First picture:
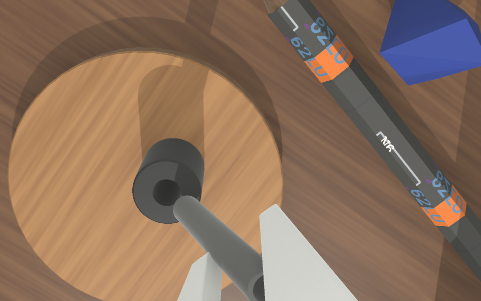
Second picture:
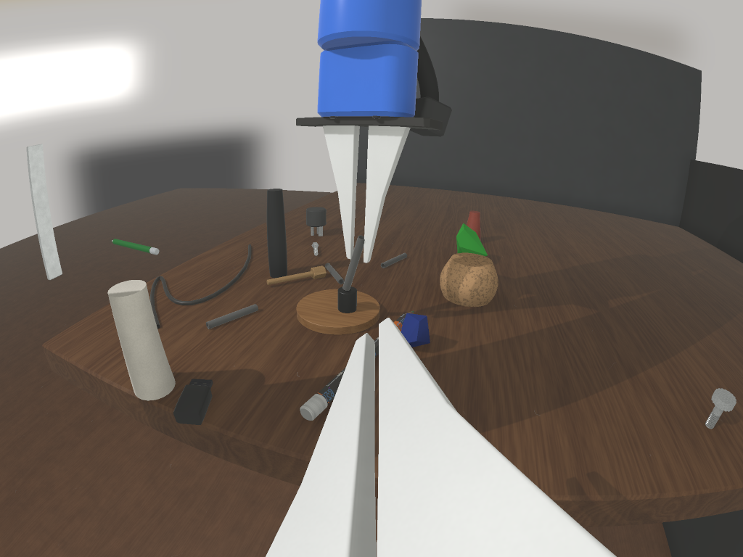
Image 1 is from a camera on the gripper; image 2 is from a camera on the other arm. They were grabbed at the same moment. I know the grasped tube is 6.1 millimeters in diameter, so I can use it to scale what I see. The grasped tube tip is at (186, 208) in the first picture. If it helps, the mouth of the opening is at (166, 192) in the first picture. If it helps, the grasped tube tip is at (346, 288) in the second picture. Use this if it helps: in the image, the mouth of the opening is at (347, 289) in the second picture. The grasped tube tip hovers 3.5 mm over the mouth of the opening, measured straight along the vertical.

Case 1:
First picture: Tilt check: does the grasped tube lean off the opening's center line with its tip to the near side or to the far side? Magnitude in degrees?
13 degrees to the far side

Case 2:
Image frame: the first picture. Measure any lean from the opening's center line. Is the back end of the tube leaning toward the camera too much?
Yes

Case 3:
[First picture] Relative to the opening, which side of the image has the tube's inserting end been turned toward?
Left

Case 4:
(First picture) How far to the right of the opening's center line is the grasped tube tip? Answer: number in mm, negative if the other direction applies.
5.1

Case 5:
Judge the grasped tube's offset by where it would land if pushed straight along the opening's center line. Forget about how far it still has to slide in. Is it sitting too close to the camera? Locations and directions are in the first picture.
No

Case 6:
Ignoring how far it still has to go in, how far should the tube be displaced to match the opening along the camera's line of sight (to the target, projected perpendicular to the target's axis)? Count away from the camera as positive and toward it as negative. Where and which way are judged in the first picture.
-1.3 mm

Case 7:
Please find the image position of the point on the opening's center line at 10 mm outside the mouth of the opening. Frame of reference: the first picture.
(161, 210)

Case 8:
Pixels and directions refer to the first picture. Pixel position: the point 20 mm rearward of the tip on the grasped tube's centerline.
(211, 233)

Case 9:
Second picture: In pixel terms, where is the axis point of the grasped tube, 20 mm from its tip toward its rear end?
(352, 268)

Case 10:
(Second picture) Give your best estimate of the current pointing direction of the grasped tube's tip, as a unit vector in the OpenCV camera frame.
[-0.28, 0.77, 0.57]

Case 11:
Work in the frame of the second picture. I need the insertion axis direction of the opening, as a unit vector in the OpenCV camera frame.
[-0.04, 0.93, 0.38]

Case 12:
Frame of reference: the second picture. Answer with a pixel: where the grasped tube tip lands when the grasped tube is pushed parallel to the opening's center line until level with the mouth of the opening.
(346, 292)

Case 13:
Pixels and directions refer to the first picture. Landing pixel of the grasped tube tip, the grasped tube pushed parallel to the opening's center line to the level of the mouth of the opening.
(187, 202)

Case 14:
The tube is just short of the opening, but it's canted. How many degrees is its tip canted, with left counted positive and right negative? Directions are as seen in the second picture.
+13°
